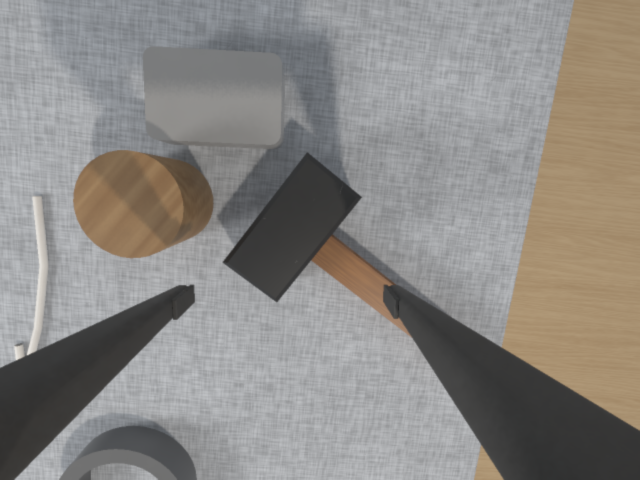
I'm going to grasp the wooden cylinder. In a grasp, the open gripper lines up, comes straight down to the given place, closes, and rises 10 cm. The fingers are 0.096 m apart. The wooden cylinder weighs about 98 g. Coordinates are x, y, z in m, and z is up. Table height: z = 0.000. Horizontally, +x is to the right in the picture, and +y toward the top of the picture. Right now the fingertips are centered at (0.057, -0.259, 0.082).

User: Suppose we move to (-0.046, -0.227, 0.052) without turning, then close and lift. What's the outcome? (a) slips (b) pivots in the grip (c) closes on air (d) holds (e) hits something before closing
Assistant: d

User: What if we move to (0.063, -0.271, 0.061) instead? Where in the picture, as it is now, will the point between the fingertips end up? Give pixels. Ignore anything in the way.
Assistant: (303, 299)

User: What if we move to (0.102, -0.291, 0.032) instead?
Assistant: (361, 312)

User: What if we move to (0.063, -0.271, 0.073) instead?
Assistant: (301, 307)
